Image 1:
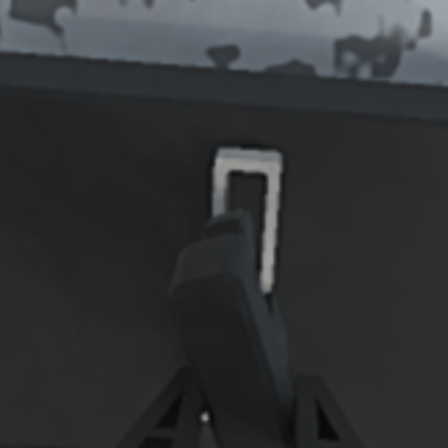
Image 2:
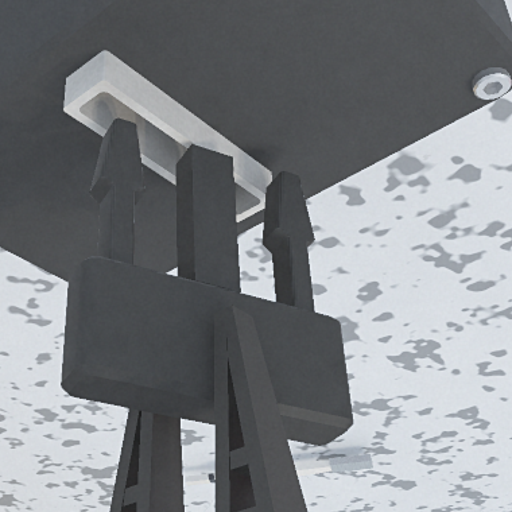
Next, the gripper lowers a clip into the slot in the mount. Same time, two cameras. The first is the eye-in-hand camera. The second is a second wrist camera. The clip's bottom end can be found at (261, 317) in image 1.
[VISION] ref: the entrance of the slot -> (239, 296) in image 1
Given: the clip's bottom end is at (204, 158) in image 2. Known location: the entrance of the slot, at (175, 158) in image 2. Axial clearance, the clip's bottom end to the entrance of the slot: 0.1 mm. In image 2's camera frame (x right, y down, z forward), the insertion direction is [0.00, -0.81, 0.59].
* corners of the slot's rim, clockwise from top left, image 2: (76, 109), (104, 89), (263, 201), (235, 216)
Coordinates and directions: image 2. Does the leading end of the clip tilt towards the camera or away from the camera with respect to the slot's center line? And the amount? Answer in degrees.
0 degrees
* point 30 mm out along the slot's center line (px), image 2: (177, 329)
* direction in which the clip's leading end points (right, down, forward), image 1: [0.00, -0.38, 0.92]
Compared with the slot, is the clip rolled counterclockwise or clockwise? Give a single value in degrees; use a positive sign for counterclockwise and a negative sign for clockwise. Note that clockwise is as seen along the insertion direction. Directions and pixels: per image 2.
21
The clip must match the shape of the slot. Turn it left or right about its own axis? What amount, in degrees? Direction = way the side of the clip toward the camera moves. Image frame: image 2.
21 degrees right
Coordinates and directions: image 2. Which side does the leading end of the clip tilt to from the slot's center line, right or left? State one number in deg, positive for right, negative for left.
0
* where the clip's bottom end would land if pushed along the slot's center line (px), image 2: (204, 157)
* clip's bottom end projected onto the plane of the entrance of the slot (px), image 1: (261, 317)
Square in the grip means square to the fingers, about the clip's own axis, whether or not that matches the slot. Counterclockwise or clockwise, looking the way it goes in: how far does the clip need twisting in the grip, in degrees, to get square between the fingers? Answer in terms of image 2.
clockwise, 21 degrees
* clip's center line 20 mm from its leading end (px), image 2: (208, 266)
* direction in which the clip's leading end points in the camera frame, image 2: [0.00, -0.81, 0.59]
